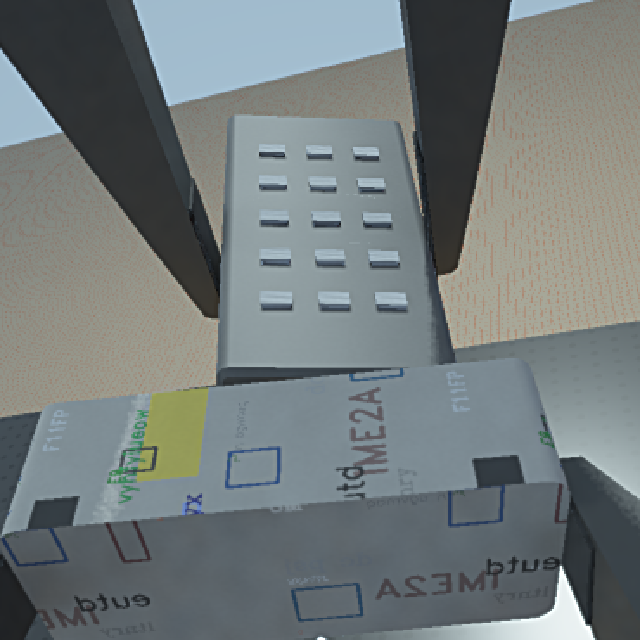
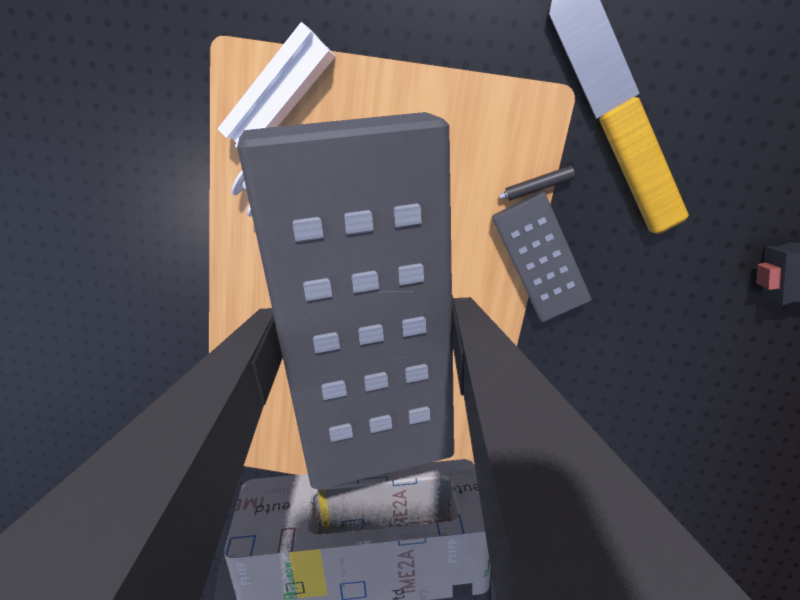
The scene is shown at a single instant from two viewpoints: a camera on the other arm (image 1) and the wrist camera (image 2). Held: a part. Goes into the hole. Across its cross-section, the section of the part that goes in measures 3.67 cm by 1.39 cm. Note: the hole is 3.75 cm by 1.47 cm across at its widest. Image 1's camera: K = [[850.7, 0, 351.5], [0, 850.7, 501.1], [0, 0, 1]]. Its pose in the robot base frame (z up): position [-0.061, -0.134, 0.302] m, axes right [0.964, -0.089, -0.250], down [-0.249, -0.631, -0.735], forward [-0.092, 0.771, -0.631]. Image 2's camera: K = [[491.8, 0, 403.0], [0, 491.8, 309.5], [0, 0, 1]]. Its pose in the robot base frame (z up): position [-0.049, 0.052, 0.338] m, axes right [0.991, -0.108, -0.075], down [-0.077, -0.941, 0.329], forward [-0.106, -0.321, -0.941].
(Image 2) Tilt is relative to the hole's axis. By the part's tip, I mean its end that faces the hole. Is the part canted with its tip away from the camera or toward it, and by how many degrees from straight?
Tip away from the camera, 4°
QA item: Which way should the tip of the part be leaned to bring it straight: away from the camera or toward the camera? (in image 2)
The tip should be leaned 4° toward the camera.
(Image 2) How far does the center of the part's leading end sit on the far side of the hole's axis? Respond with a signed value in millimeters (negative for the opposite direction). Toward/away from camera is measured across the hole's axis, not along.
3.7
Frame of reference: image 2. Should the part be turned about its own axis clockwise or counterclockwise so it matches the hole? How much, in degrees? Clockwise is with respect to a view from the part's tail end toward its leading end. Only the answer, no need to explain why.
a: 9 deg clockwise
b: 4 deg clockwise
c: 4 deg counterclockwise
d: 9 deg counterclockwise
a
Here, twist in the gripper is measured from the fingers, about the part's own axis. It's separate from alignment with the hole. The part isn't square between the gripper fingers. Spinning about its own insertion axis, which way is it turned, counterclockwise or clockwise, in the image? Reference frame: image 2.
counterclockwise
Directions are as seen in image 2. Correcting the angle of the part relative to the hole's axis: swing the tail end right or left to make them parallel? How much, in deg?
right, 1 deg
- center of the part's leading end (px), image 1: (338, 406)
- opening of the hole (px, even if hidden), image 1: (337, 444)
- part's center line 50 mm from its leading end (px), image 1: (321, 227)
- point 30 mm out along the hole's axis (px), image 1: (331, 321)
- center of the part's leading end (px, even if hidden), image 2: (380, 456)
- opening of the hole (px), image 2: (383, 503)
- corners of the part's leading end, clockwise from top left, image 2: (311, 454), (437, 426), (451, 457), (315, 489)
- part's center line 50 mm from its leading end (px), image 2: (360, 281)
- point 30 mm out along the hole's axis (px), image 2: (376, 409)
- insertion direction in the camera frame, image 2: [0.04, 0.91, 0.42]
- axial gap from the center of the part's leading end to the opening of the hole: 12.6 mm
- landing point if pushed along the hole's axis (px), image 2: (383, 492)
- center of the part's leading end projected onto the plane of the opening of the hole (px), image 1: (341, 463)
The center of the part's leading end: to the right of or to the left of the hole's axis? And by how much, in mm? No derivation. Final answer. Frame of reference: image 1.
right, 0.3 mm
